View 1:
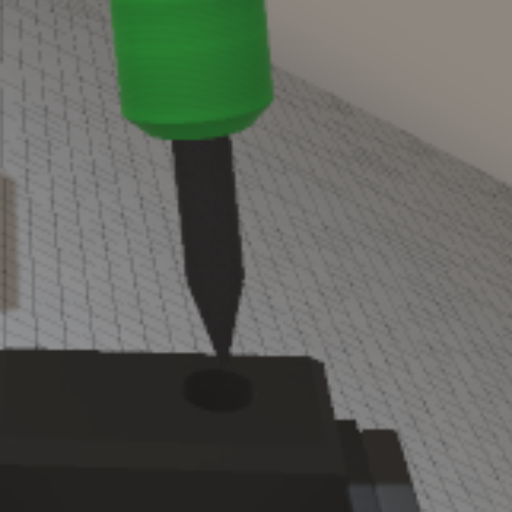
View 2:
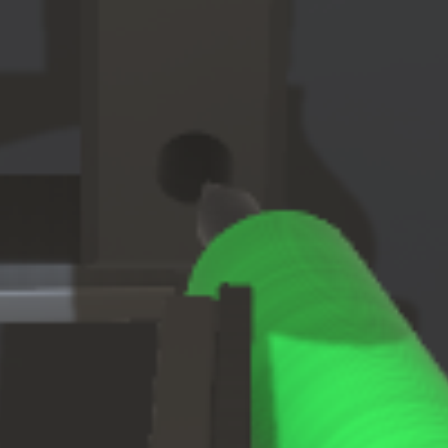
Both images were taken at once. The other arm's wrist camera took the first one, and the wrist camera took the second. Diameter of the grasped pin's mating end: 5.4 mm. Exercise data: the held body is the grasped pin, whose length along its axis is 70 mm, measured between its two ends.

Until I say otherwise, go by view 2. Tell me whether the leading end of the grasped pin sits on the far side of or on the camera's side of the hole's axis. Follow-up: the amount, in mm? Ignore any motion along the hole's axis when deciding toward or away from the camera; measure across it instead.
Far side, 0.4 mm

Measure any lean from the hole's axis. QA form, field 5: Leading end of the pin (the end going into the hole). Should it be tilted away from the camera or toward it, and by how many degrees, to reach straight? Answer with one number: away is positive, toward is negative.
-9°
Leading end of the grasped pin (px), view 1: (223, 362)
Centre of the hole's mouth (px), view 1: (218, 390)
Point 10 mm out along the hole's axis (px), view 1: (225, 297)
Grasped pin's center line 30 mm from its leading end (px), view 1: (191, 44)
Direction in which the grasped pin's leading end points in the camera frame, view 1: [0.11, 0.98, 0.19]
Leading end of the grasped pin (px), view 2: (208, 186)
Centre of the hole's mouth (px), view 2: (195, 168)
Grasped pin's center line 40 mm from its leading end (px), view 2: (328, 384)
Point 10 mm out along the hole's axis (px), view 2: (191, 227)
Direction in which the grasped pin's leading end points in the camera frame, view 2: [-0.24, -0.19, 0.95]
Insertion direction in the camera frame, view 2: [-0.01, -0.33, 0.94]
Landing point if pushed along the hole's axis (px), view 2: (208, 173)
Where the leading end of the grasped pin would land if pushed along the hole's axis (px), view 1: (222, 383)

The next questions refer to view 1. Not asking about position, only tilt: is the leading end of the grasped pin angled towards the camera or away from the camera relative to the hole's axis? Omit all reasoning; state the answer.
Towards
